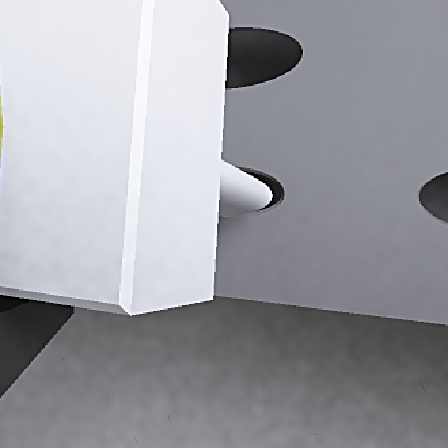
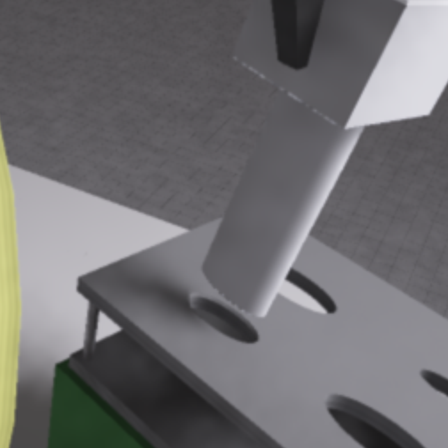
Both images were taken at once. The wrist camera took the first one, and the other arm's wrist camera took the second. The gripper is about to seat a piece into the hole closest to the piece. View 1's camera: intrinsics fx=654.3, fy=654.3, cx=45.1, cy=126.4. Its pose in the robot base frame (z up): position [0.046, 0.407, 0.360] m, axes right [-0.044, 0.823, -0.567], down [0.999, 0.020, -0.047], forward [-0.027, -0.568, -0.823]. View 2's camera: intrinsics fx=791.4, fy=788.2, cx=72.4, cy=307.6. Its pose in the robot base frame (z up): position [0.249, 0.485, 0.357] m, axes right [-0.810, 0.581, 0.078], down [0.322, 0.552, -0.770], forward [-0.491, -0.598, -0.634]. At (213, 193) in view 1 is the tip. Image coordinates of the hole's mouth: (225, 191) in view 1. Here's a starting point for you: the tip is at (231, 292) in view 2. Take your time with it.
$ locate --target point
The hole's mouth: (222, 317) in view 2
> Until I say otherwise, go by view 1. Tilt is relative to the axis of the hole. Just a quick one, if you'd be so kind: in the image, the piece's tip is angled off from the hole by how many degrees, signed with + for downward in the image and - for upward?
+7°
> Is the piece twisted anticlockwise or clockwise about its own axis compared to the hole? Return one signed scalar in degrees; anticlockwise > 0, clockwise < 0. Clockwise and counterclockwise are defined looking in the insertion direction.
-1
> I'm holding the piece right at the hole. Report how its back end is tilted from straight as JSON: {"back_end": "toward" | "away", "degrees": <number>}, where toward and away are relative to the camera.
{"back_end": "toward", "degrees": 7}
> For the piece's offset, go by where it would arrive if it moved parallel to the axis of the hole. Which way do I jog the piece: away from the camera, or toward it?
away
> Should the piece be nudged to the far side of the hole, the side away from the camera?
Yes
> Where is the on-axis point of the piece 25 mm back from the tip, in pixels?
(188, 183)
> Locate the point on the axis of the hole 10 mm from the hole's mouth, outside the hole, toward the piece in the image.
(213, 192)
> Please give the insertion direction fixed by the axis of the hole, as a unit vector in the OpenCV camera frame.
[0.57, 0.05, 0.82]
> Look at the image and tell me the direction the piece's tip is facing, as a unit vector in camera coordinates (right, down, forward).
[0.48, 0.18, 0.86]
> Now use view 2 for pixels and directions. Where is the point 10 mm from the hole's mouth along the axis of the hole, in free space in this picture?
(227, 296)
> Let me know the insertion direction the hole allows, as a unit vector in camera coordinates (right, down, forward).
[-0.08, 0.77, 0.63]
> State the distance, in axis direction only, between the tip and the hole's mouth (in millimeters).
12.8 mm
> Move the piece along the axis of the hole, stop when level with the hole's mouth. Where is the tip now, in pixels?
(224, 318)
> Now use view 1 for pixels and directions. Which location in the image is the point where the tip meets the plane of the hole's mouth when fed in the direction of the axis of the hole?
(229, 191)
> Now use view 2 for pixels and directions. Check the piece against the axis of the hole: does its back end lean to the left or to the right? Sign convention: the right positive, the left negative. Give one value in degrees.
9
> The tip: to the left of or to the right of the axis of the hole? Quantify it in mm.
right, 0.9 mm
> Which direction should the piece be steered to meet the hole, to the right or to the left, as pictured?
It should be steered to the left.
